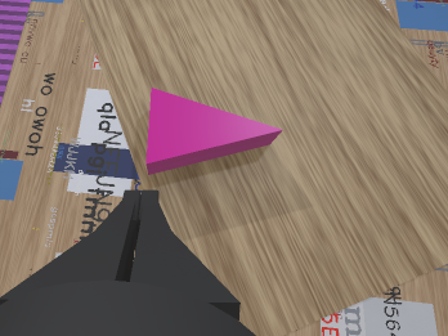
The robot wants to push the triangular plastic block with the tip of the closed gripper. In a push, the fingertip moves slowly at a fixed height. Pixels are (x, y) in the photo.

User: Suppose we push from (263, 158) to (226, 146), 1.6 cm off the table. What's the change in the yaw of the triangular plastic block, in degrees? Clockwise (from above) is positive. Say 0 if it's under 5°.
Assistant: -11
